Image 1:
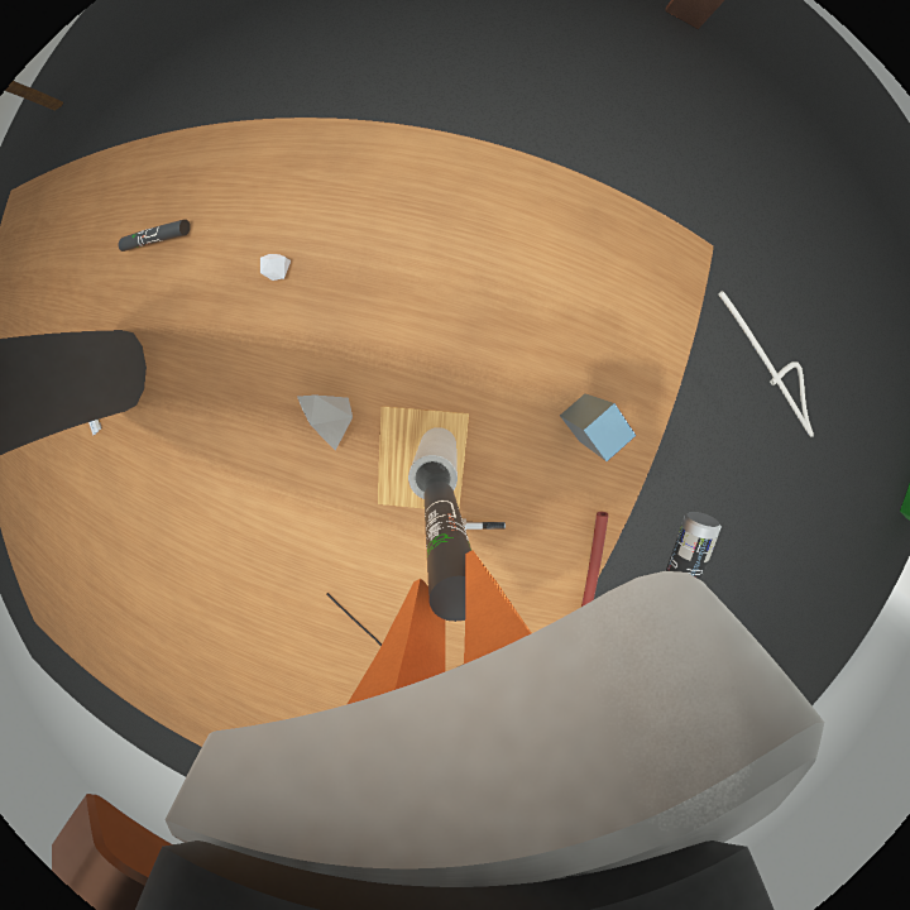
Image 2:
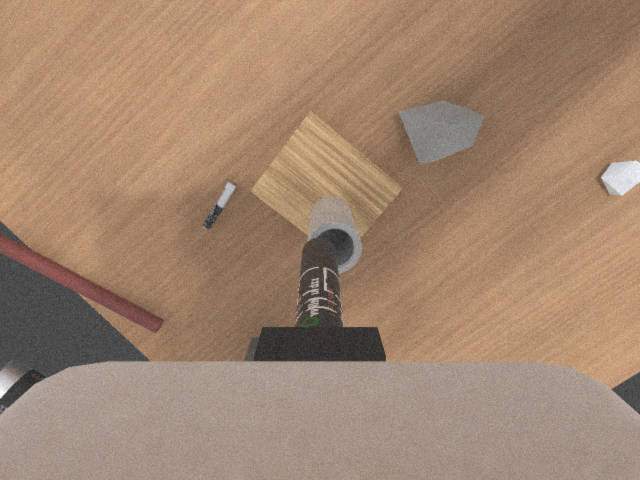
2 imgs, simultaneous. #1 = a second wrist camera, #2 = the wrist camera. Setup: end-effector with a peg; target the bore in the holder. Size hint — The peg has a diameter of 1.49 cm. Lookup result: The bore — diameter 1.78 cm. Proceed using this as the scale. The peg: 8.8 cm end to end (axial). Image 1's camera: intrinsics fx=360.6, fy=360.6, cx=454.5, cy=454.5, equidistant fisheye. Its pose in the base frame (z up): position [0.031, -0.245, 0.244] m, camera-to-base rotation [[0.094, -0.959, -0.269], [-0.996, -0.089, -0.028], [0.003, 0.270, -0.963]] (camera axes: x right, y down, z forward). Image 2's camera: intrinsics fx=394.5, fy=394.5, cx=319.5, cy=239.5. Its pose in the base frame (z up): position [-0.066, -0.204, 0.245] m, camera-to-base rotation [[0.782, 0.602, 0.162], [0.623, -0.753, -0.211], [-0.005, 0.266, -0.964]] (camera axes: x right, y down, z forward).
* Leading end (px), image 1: (439,496)

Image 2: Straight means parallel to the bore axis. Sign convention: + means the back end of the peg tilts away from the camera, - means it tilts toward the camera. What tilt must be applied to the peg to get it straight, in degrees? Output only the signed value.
-7

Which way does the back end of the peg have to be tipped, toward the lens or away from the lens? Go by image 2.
Toward the lens

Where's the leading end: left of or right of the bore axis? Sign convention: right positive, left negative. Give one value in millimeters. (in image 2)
-7

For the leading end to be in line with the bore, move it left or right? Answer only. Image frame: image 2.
Right
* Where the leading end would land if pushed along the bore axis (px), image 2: (319,247)
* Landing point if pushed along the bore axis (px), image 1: (439,489)
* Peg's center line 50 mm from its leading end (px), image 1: (446,539)
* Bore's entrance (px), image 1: (432,478)
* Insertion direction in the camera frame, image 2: [0.01, -0.27, 0.96]
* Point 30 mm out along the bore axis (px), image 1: (428,502)
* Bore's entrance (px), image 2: (334,248)
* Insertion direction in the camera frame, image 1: [0.00, -0.27, 0.96]
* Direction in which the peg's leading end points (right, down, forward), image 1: [-0.10, -0.20, 0.97]
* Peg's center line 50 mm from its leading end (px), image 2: (319,318)
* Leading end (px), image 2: (319,253)
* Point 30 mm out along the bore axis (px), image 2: (336,270)

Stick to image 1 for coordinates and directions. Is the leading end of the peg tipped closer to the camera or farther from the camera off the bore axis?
Farther

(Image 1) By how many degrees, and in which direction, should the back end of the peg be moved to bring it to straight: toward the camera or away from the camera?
5°, away from the camera
